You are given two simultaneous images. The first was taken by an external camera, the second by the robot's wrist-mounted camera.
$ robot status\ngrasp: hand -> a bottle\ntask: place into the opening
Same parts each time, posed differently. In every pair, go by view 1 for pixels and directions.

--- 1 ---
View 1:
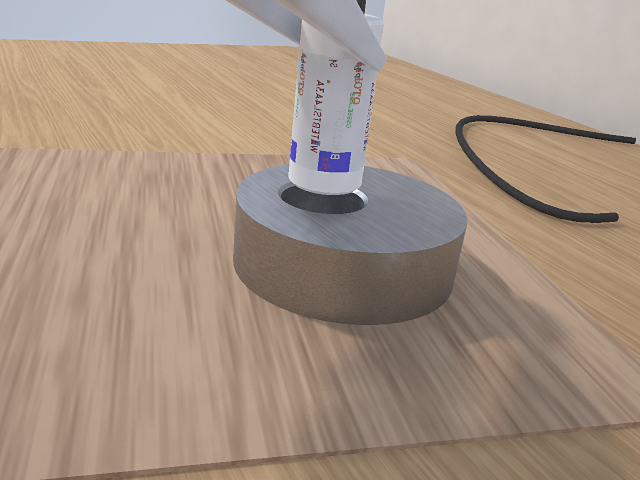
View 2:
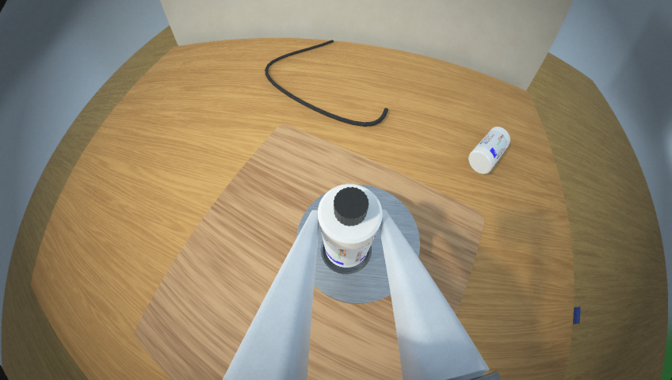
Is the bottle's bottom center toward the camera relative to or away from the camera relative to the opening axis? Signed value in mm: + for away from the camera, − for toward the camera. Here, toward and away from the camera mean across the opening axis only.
0.0
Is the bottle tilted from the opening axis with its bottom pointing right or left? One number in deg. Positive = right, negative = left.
0
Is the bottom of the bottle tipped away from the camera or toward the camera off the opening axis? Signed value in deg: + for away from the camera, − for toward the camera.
0
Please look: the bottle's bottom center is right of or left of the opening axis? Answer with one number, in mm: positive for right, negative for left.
0.0
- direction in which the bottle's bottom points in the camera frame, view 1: [-0.10, 0.90, 0.43]

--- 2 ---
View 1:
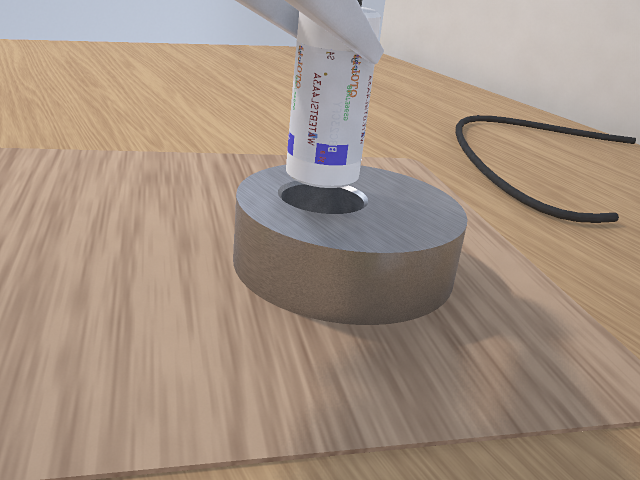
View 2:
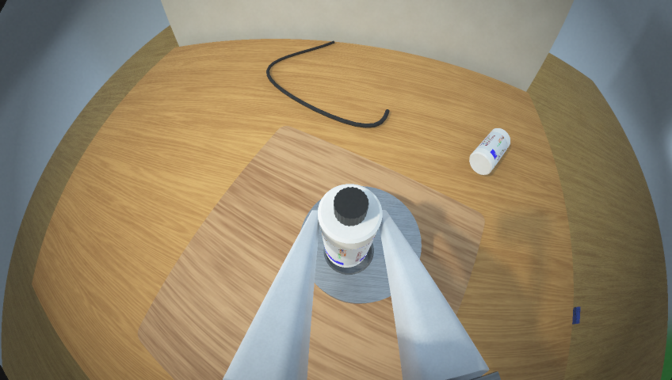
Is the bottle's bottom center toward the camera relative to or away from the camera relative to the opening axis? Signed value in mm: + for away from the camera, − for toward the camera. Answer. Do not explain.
1.9
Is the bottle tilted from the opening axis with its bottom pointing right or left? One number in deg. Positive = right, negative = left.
0
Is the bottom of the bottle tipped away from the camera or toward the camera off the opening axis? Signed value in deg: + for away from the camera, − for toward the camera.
0
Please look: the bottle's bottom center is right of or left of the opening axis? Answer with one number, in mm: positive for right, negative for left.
-1.8
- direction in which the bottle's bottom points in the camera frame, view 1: [-0.10, 0.90, 0.43]

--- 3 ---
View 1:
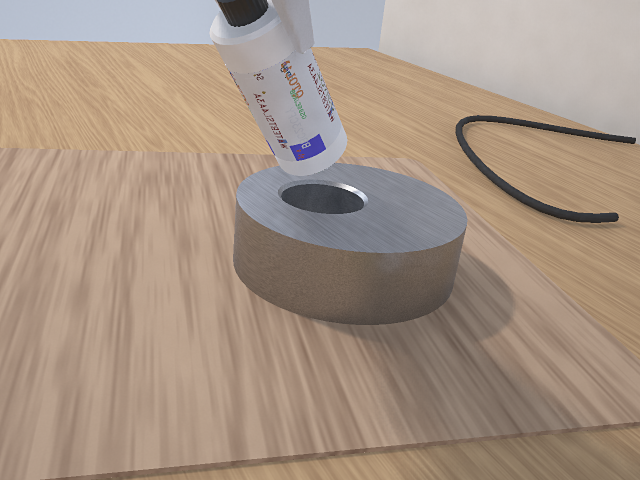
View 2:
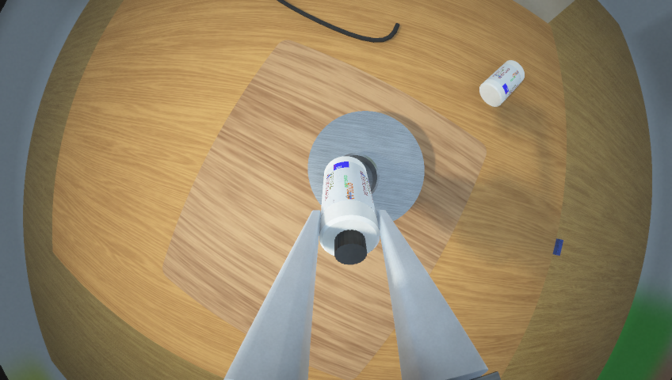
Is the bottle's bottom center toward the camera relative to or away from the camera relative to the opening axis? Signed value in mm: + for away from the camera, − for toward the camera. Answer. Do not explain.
8.2
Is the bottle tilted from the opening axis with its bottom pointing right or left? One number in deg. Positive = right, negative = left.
24
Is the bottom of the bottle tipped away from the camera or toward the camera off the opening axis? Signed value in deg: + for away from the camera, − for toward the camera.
26
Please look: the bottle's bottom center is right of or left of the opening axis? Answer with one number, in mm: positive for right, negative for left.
-7.8
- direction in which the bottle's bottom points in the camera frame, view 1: [0.33, 0.61, 0.72]

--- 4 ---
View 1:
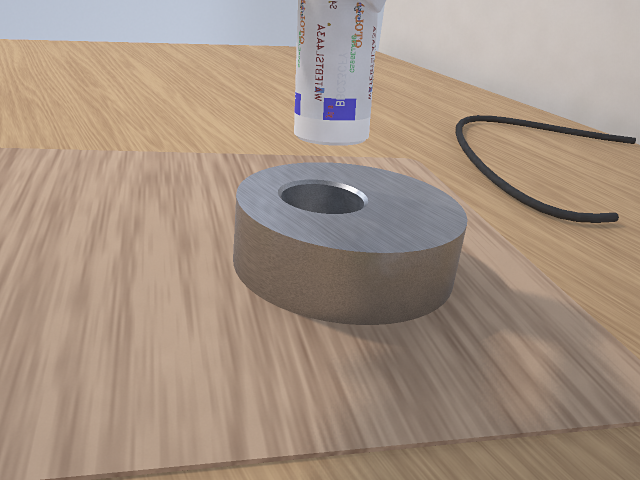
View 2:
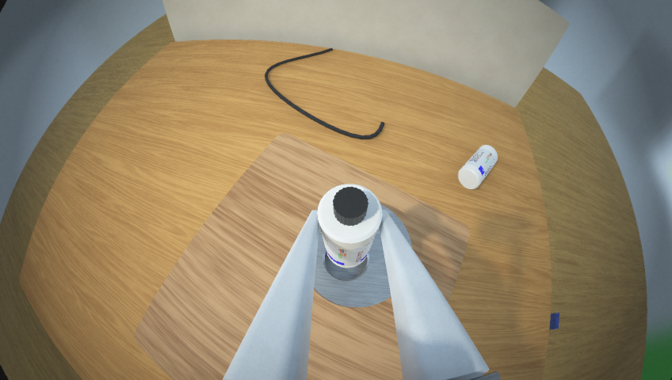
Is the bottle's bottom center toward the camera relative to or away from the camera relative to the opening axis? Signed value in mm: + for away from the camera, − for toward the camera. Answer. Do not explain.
4.2
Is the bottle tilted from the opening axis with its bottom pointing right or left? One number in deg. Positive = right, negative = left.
3
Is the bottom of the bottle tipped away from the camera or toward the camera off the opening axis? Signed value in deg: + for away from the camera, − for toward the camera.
-4
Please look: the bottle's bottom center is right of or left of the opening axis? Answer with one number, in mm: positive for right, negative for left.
0.8
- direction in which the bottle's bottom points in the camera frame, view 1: [-0.05, 0.93, 0.36]

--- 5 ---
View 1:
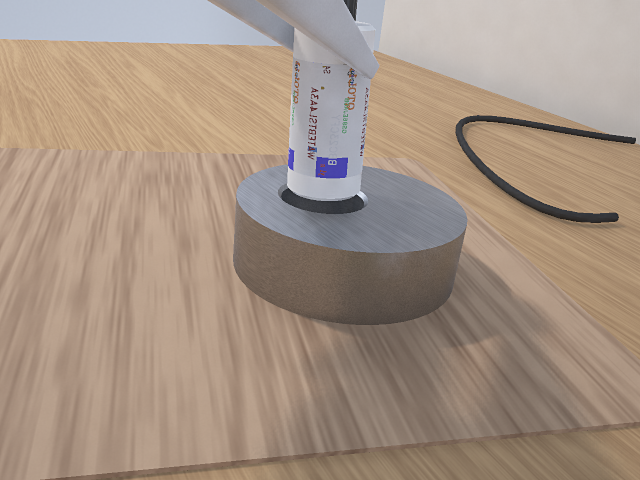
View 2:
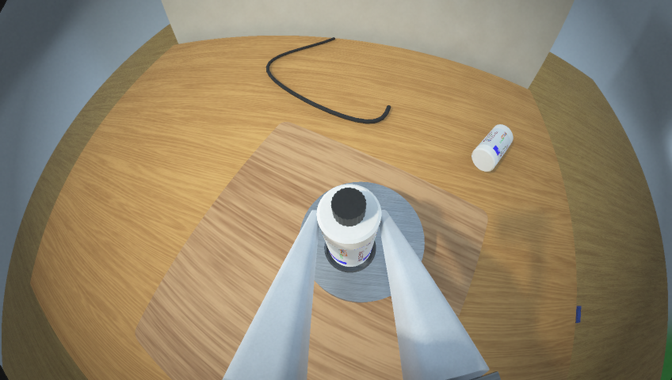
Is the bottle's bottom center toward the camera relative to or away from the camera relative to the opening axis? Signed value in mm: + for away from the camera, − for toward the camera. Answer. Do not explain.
-0.1
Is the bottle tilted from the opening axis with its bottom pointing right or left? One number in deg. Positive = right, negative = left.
2
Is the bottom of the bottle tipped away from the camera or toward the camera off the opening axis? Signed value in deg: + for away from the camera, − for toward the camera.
-2
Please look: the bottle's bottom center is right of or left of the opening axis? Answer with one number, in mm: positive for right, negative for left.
-0.2
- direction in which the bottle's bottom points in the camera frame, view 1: [-0.06, 0.92, 0.40]
